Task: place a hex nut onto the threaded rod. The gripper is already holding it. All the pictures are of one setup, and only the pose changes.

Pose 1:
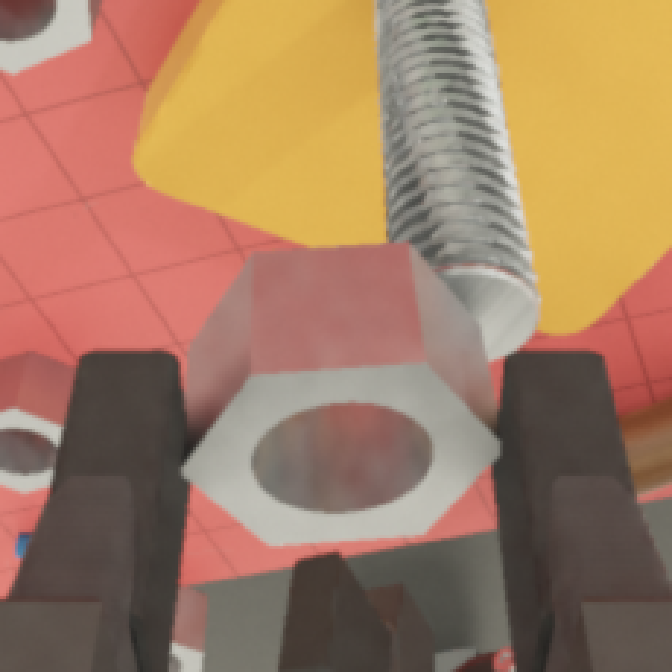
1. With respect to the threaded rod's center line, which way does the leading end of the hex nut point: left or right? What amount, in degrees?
4 degrees left
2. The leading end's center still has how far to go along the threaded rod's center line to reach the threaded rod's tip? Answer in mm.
2 mm

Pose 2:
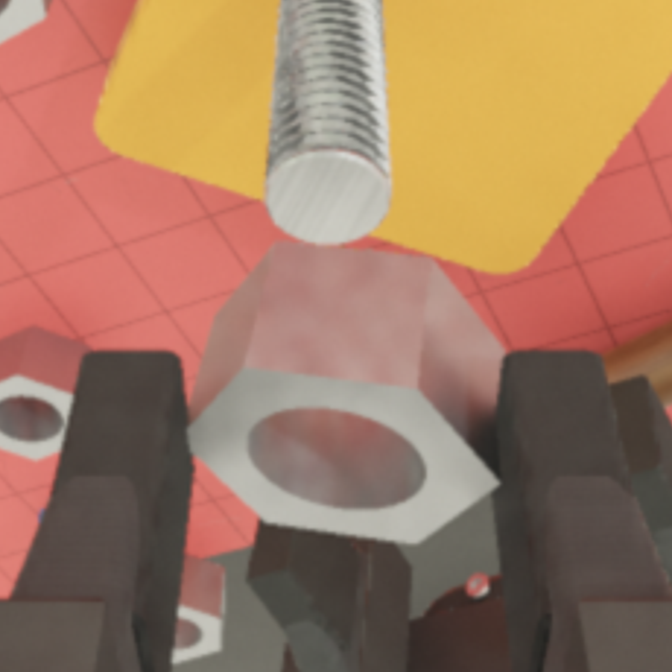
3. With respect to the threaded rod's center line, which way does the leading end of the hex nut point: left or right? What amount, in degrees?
9 degrees right
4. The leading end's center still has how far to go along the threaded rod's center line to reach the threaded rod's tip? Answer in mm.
22 mm

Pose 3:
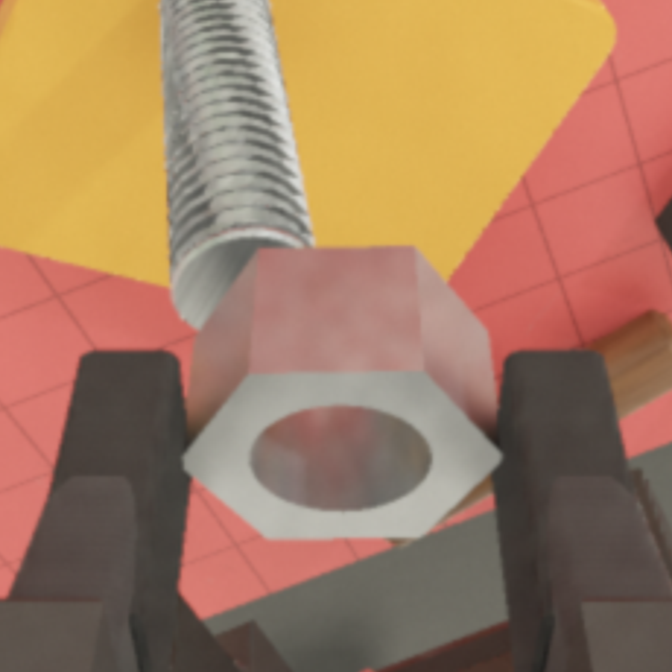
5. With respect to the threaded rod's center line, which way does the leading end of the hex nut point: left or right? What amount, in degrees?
10 degrees right
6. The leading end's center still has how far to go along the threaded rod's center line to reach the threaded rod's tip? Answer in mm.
5 mm

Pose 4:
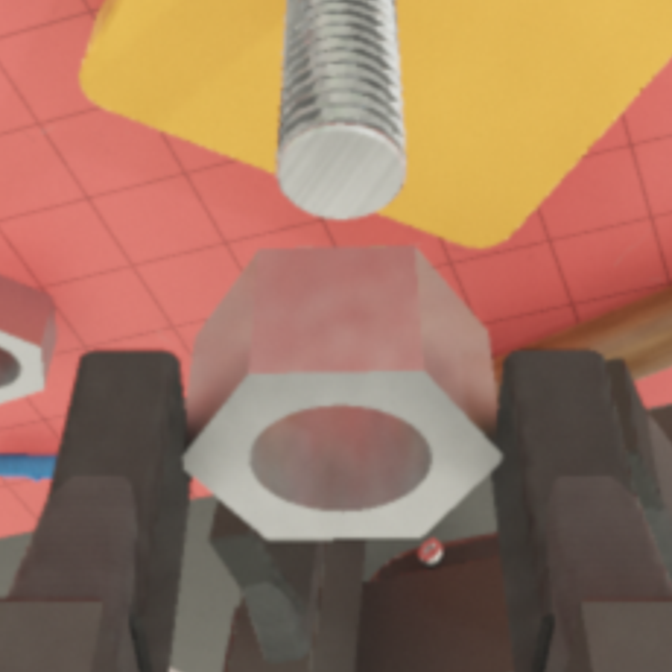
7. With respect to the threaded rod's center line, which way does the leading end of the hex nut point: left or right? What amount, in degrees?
0 degrees
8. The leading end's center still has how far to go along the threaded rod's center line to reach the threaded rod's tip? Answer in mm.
21 mm

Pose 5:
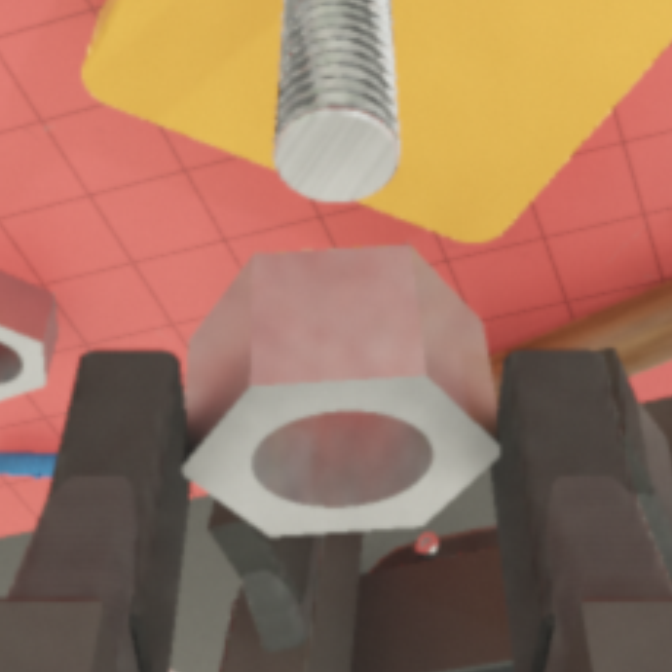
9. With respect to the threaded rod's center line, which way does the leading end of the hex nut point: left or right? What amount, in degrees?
3 degrees left
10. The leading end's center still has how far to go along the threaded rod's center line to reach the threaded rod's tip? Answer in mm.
25 mm

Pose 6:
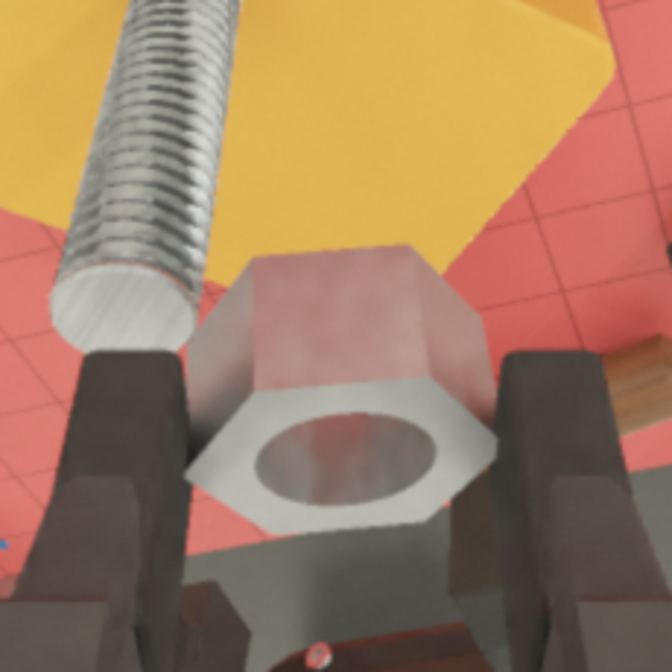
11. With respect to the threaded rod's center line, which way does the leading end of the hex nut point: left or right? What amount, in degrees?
5 degrees left
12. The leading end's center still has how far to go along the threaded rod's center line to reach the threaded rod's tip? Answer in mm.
2 mm

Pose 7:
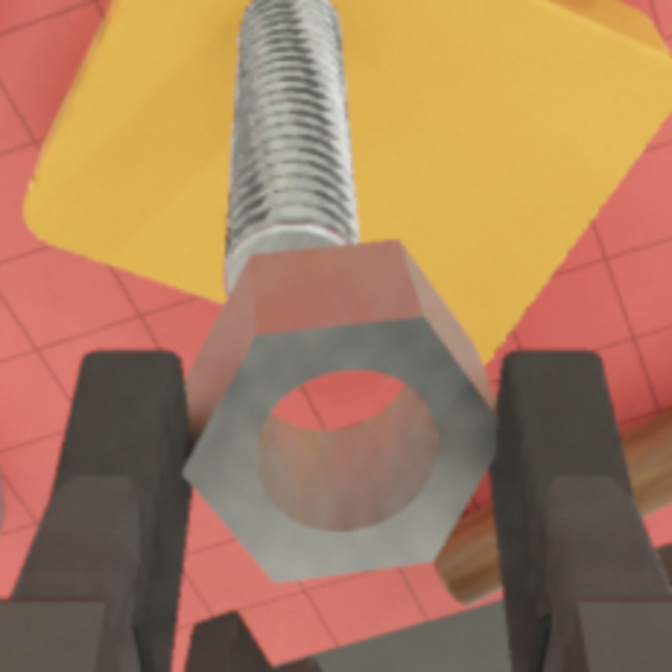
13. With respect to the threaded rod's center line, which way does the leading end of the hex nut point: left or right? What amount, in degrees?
4 degrees left
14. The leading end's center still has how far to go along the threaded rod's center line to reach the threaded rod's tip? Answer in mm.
11 mm

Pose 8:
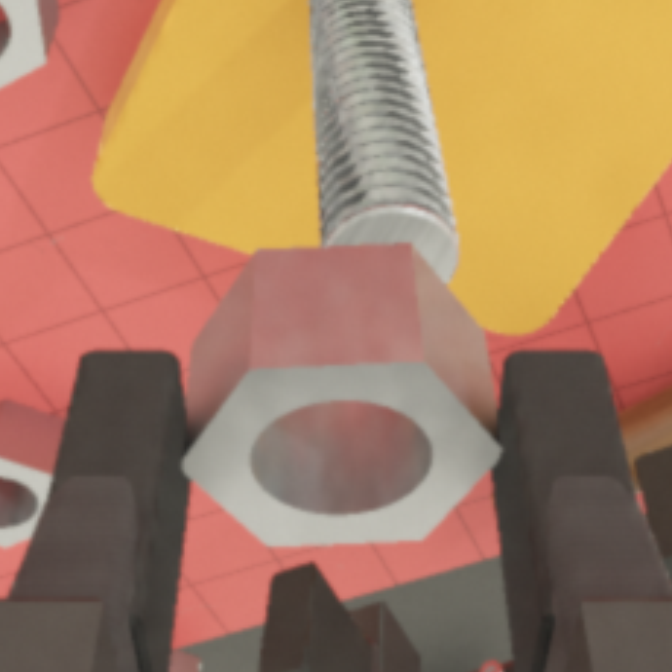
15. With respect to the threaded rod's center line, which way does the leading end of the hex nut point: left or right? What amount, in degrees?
1 degree right
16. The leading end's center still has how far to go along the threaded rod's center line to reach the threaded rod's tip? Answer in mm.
11 mm
